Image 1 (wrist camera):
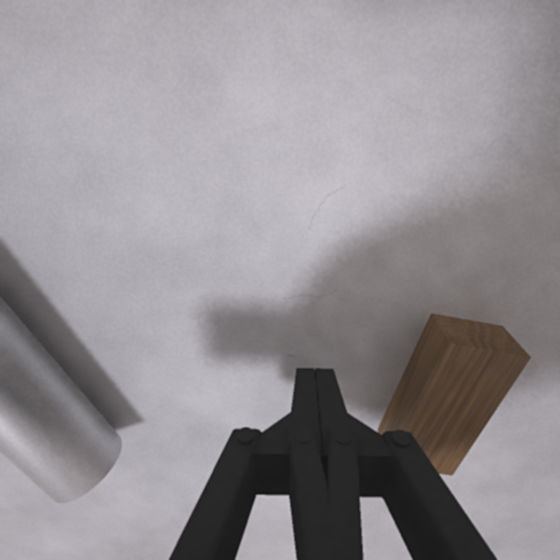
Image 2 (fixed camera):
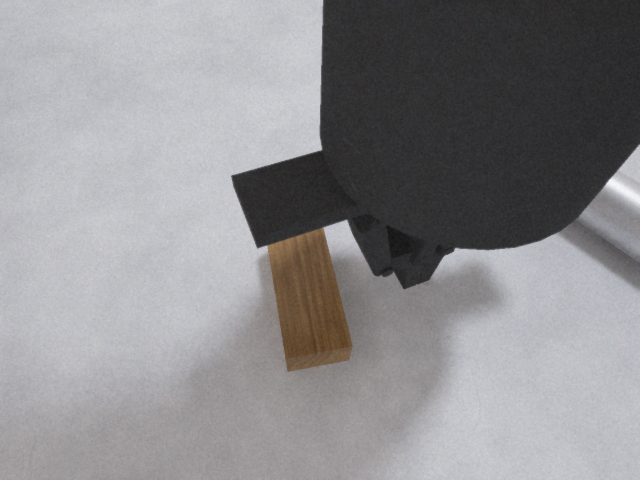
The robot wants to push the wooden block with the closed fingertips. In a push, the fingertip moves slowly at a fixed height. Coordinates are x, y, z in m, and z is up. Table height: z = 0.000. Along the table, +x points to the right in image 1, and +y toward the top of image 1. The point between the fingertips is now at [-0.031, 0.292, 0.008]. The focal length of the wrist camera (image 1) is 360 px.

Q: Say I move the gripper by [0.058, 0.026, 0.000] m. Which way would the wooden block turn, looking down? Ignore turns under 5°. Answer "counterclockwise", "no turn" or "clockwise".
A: clockwise
